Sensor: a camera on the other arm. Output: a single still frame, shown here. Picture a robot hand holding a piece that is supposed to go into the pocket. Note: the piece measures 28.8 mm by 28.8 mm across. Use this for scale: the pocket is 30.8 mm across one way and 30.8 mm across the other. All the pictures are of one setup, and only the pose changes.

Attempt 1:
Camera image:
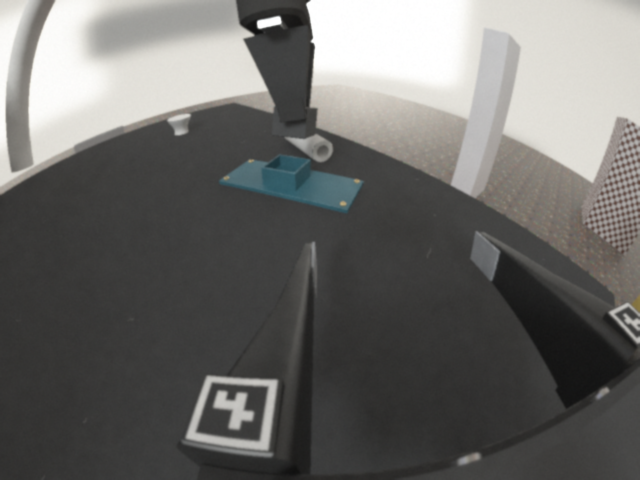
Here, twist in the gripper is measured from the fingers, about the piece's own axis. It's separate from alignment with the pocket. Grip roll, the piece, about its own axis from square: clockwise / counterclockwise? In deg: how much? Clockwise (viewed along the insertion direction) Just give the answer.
Clockwise, 14 degrees

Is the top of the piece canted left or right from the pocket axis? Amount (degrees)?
Right, 5 degrees

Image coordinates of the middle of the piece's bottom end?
(294, 135)

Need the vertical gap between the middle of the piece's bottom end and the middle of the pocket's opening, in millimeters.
28.3 mm

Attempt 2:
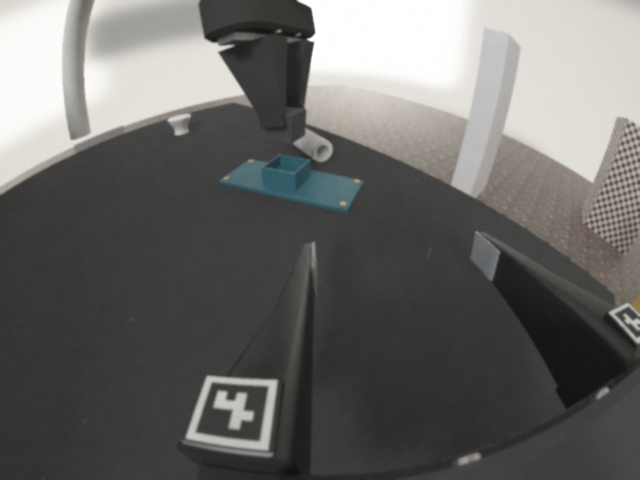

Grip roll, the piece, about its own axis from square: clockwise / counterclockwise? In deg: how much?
0 degrees

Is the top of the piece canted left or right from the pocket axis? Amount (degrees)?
Right, 3 degrees

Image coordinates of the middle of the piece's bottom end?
(283, 137)

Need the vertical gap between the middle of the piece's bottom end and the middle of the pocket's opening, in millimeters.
25.8 mm

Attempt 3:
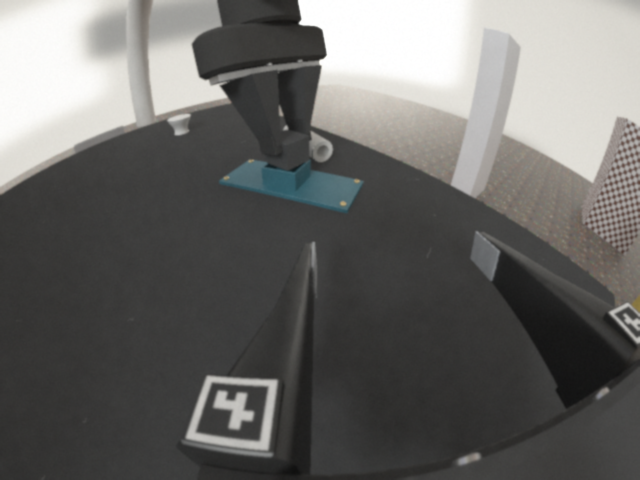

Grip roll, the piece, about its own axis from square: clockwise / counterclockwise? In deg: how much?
0 degrees

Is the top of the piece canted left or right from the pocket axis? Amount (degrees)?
Left, 1 degree

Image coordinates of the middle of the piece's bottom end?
(287, 161)

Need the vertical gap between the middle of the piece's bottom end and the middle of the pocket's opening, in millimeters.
0.8 mm

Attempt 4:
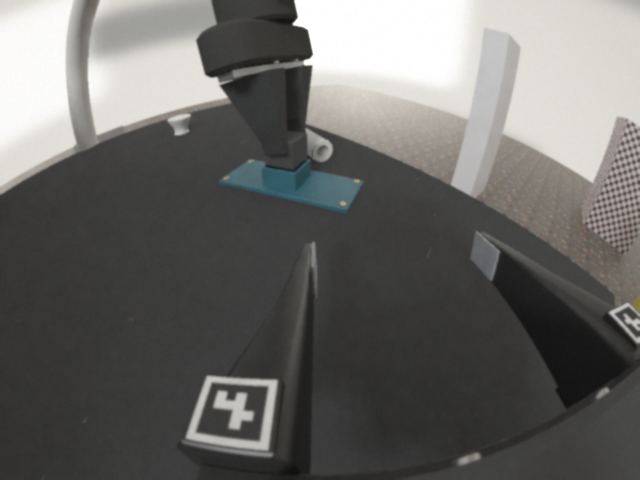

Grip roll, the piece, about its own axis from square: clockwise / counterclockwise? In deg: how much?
0 degrees

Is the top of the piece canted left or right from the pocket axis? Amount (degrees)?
0 degrees

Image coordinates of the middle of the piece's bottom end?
(286, 161)

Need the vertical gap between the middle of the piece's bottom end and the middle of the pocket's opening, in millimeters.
1.7 mm

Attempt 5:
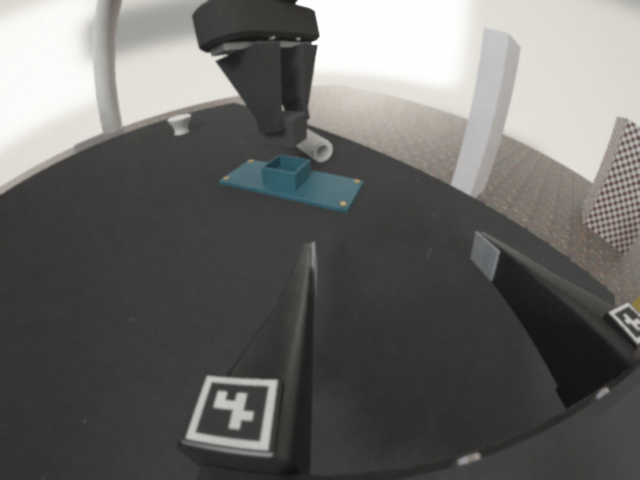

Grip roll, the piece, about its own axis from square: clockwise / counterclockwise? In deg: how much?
Counterclockwise, 8 degrees

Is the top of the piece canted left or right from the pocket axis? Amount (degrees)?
0 degrees

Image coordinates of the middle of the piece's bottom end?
(285, 141)

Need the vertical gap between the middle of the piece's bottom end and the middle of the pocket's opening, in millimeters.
21.3 mm
